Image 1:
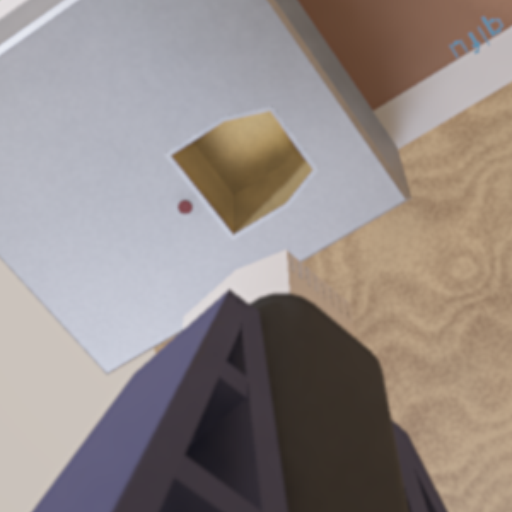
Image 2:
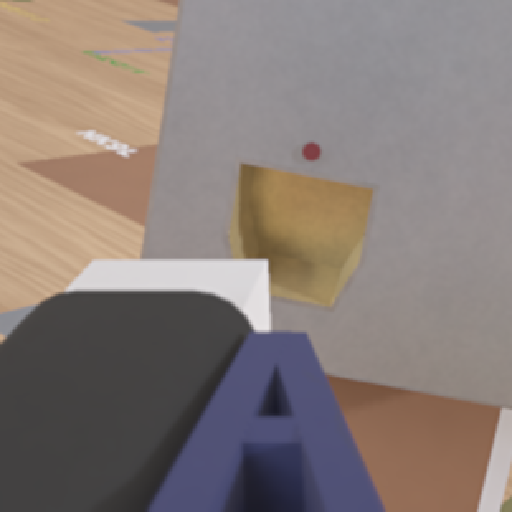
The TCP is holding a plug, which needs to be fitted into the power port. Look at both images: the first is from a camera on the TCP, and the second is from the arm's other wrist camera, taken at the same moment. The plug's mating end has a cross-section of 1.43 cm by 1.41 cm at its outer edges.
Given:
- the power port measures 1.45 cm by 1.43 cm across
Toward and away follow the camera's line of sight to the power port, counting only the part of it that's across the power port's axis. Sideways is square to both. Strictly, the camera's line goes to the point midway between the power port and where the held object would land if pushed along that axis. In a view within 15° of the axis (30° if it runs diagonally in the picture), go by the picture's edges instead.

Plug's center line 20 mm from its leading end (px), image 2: (111, 465)
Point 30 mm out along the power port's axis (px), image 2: (242, 357)
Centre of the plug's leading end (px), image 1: (273, 314)
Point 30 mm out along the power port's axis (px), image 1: (247, 289)
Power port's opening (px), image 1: (246, 168)
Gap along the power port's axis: 28.6 mm
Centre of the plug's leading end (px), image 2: (185, 338)
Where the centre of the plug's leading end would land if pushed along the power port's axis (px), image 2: (250, 228)
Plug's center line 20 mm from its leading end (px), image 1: (278, 429)
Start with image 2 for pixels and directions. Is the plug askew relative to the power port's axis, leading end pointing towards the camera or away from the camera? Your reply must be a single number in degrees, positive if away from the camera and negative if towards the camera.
0
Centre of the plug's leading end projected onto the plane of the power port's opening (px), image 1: (268, 196)
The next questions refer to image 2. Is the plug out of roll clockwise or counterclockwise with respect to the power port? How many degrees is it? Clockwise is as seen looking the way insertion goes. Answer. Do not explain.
Counterclockwise, 12°
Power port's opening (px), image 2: (296, 237)
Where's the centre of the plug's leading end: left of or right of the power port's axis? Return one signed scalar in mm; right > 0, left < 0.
-4.9
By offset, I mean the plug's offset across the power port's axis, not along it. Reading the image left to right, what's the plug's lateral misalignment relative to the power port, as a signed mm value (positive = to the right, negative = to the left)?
-4.9 mm
